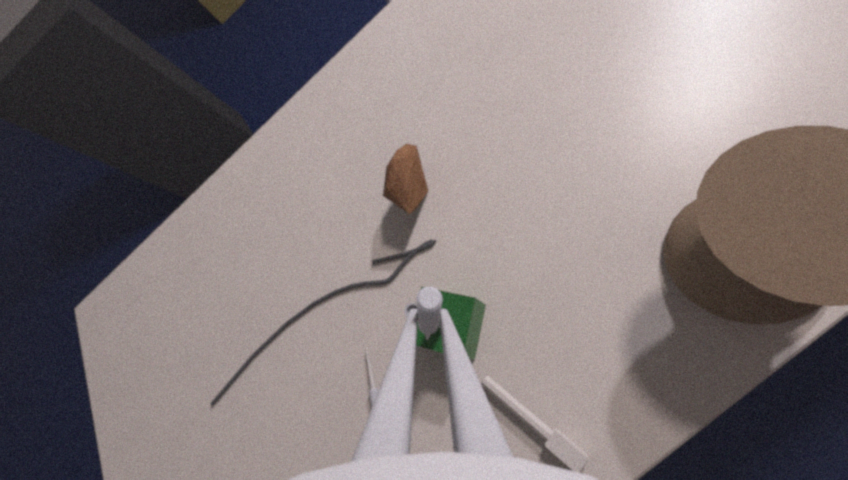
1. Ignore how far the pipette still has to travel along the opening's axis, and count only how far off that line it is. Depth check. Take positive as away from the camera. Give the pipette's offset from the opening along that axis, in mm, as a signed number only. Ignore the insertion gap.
-26.7
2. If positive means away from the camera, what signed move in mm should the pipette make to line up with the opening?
+26.7 mm
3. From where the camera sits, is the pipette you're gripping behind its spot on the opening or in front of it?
In front
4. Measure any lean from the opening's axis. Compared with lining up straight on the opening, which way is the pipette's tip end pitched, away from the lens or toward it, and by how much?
Away from the lens, 19°
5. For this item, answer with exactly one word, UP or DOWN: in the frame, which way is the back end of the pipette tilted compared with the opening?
UP
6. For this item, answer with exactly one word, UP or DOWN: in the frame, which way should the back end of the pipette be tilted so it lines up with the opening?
DOWN
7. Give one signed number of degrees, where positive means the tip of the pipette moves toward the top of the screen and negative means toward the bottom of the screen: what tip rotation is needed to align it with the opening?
11
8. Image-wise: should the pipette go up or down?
Up
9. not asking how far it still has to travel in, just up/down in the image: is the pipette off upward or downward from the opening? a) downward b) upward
a
